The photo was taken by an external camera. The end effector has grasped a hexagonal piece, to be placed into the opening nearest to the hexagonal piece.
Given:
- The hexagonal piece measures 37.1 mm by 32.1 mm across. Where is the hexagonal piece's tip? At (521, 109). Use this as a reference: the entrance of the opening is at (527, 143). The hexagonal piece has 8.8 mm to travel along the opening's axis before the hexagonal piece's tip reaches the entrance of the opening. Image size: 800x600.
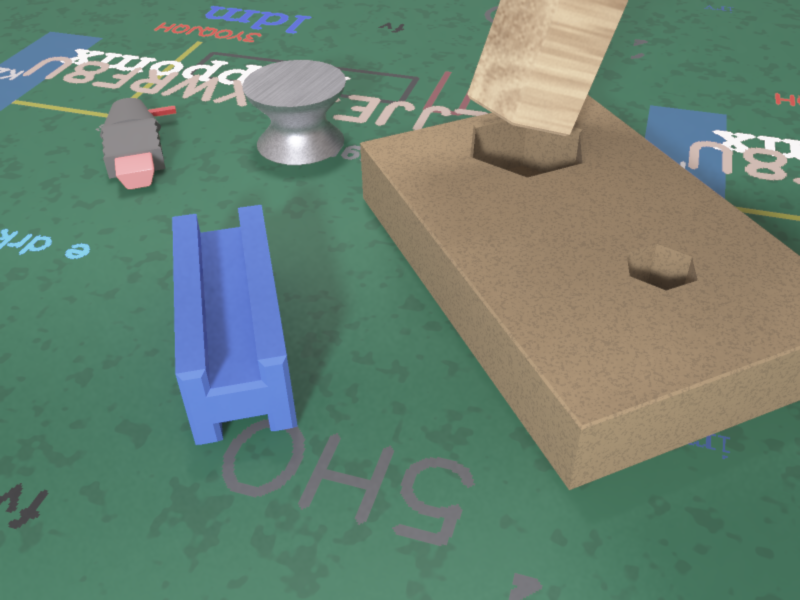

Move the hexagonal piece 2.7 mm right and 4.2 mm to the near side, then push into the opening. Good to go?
Not yet. Tilt the hexagonal piece's top 16° left and 11° to the near side, pivoting on its bottom. Roll it 11° counterclockwise, as seen from its top. Then make that move, and slide it straight in.
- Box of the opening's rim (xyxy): [473, 115, 582, 174]
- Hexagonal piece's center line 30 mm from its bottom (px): (560, 11)
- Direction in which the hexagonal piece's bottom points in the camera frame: [-0.29, 0.80, 0.52]
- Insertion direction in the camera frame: [0.02, 0.75, 0.66]
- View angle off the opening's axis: 60°
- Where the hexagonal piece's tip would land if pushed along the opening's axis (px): (519, 135)
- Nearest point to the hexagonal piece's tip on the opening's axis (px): (530, 117)
